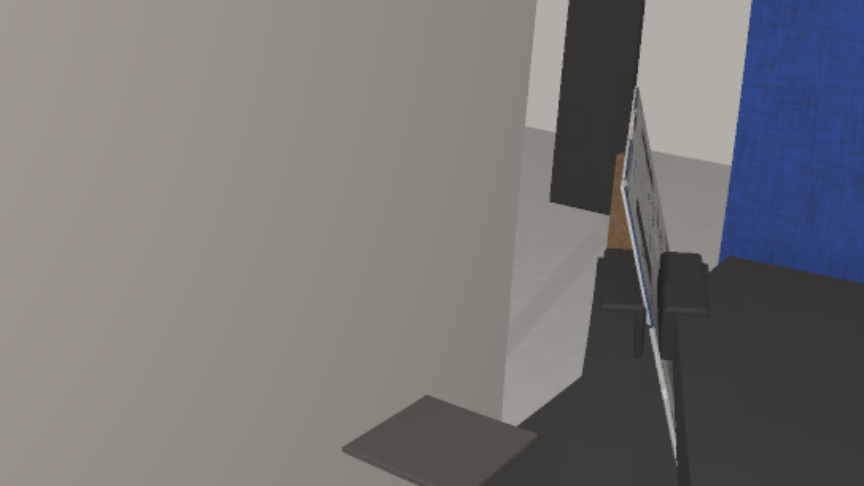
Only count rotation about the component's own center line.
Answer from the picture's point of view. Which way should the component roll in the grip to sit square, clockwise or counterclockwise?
Clockwise
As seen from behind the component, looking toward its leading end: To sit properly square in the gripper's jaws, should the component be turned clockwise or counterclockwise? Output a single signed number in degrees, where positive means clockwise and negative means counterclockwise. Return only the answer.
15
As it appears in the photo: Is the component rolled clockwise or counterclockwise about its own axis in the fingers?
Counterclockwise
